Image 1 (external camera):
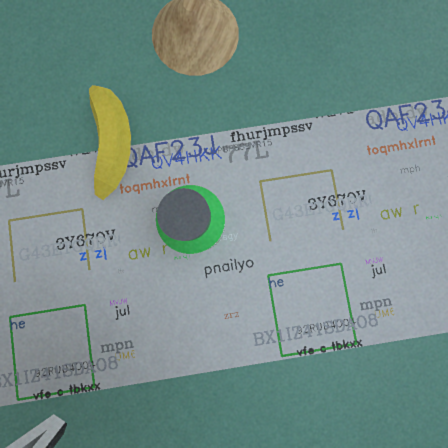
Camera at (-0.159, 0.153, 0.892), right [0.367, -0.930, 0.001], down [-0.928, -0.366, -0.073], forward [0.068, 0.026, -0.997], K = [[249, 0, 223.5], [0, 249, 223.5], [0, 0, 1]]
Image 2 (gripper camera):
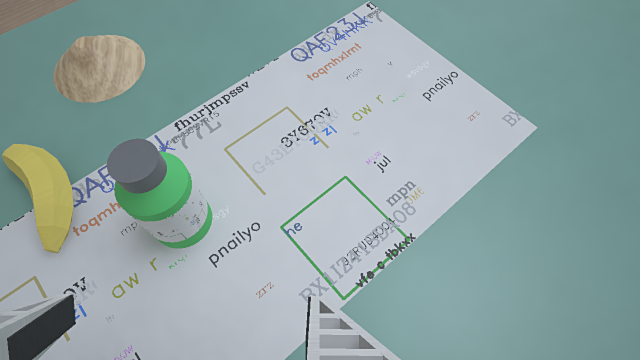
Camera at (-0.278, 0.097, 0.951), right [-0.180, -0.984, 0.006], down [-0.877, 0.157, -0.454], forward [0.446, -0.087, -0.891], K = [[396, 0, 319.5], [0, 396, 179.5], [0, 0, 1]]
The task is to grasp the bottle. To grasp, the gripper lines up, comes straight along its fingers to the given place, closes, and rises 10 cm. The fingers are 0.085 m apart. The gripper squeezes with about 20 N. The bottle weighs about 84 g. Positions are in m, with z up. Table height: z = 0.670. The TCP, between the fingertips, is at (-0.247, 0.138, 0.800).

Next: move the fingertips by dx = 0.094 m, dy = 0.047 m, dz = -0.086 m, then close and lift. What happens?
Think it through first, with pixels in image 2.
Open fingertips: (86, 197) and (216, 198)
Their height above the table: 0.044 m
Way in: clear.
The fingers overlap it by 0.032 m from their tips.
Width at the pads: 0.043 m
Once gripped, the pads press on it head-on.
Weight: about 84 g
Center of mass: (164, 198)
The pads can hold that.
Answer: It's held firmly, and lifts cleanly.

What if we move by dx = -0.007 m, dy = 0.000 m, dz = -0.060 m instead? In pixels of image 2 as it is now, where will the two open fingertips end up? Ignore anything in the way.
(140, 342) and (312, 344)

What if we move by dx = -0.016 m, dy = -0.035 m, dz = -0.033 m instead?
(198, 344) and (396, 346)
